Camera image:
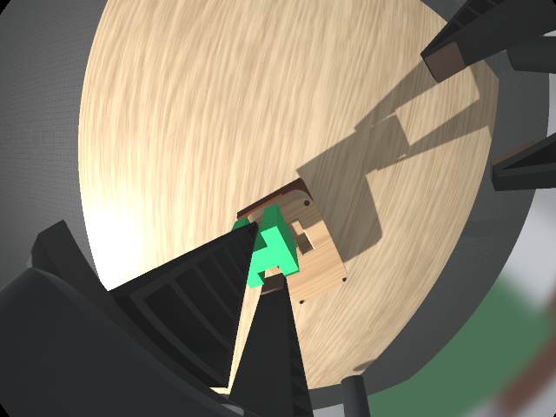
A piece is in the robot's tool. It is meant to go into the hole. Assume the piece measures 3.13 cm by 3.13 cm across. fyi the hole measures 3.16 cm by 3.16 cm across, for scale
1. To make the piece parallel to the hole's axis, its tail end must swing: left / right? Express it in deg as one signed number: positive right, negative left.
+7.7
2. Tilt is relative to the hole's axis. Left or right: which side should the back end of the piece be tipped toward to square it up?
Right
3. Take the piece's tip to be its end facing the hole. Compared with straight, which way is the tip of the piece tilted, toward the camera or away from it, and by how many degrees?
Away from the camera, 5.4°
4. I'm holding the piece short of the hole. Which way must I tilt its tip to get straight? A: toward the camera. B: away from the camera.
A
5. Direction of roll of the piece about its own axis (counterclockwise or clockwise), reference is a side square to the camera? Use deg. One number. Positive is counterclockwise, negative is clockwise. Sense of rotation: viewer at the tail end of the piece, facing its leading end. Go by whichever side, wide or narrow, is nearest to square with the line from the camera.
+31.8
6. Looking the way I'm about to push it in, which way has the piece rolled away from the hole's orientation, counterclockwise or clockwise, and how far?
Clockwise, 3.9°.
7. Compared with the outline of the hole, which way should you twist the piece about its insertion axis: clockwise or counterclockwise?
Twist it counterclockwise.
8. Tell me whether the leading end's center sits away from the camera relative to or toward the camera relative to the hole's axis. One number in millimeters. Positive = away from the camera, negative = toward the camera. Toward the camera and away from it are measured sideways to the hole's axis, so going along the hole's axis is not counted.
-19.0
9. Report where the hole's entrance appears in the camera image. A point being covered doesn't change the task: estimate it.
(287, 245)
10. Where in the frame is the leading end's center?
(265, 231)
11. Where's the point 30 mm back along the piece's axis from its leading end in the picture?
(262, 254)
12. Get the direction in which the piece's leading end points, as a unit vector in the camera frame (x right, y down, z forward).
[-0.02, -0.34, 0.94]
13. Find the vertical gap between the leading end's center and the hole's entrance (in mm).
4.6 mm
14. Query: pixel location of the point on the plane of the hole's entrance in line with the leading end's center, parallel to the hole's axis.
(264, 228)
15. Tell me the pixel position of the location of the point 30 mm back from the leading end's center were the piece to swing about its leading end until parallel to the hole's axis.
(271, 257)
